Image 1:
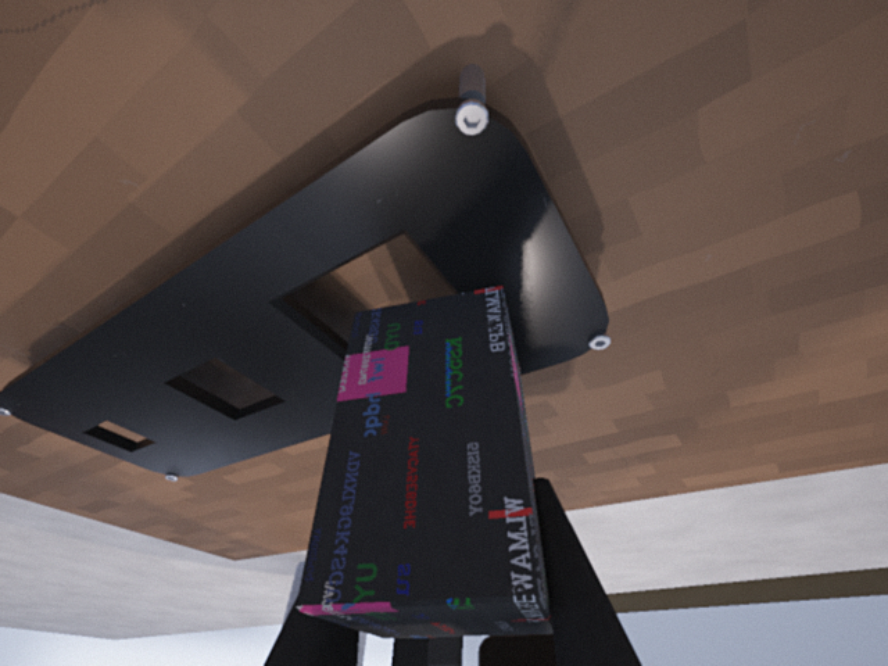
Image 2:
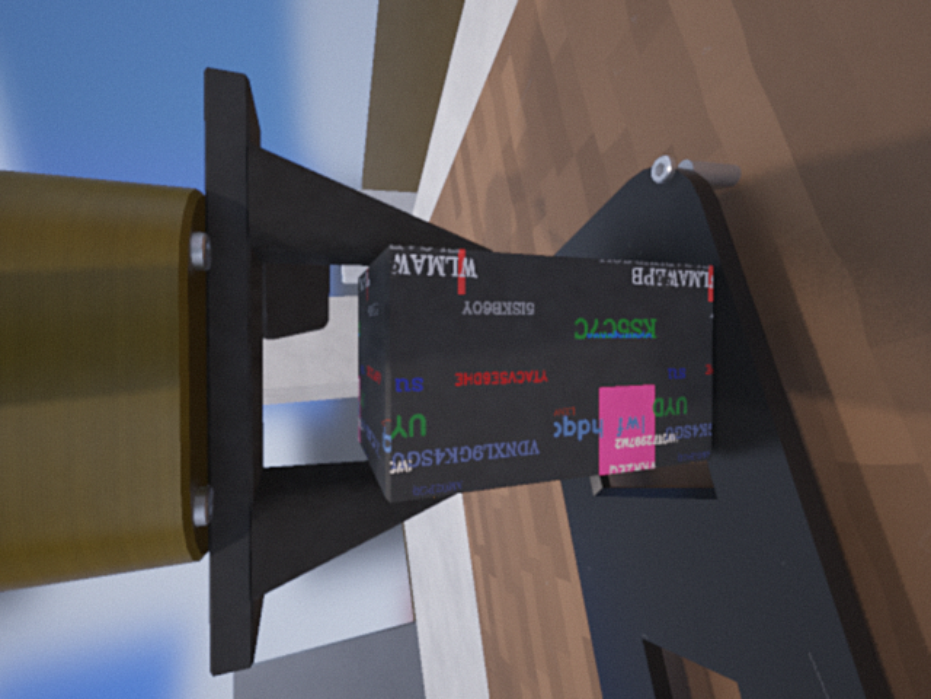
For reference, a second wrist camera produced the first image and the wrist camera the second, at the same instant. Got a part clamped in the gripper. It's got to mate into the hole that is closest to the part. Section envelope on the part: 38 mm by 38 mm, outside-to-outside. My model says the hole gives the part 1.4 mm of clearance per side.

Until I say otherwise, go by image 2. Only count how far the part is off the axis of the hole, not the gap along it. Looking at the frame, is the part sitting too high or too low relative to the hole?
Too high
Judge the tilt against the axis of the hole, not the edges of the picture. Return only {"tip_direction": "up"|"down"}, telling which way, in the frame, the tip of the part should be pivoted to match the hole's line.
{"tip_direction": "up"}
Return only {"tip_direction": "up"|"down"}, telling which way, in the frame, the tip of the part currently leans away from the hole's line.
{"tip_direction": "down"}
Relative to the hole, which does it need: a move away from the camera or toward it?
away
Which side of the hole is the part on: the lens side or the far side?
the lens side
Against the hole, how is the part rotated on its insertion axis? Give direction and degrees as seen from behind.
Clockwise 19°
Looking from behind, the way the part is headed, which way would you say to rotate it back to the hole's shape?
Counterclockwise.
